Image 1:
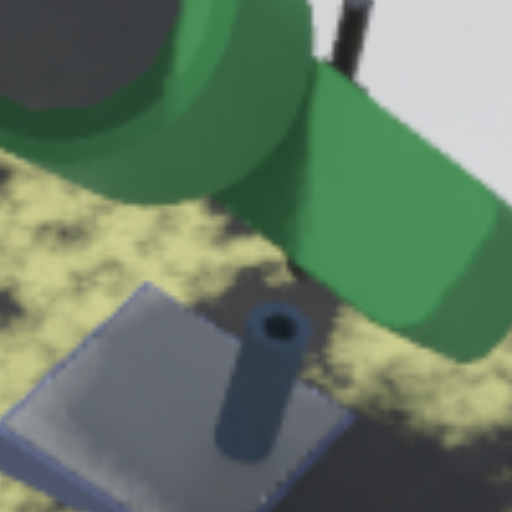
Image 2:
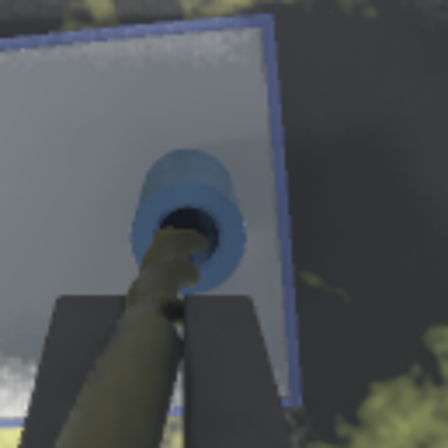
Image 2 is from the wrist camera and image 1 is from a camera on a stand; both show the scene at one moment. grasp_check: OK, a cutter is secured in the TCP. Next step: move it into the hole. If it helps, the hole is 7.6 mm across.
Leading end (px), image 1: (296, 274)
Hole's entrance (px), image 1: (279, 325)
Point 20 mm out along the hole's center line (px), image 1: (299, 264)
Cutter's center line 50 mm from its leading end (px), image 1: (335, 103)
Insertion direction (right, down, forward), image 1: [-0.22, 0.61, 0.76]
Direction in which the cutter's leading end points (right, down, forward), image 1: [-0.16, 0.64, 0.75]
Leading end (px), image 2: (180, 241)
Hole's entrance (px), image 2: (188, 238)
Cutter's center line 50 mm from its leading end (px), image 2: (135, 373)
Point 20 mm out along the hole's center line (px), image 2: (188, 270)
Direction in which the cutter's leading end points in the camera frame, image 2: [0.10, -0.22, 0.97]
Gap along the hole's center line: 14.6 mm
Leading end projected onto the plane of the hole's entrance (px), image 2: (181, 221)
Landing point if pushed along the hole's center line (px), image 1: (282, 318)

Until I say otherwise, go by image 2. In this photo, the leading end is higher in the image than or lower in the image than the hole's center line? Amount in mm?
Higher, 2.2 mm

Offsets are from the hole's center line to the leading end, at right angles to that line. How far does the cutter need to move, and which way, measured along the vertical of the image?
2.2 mm toward the bottom
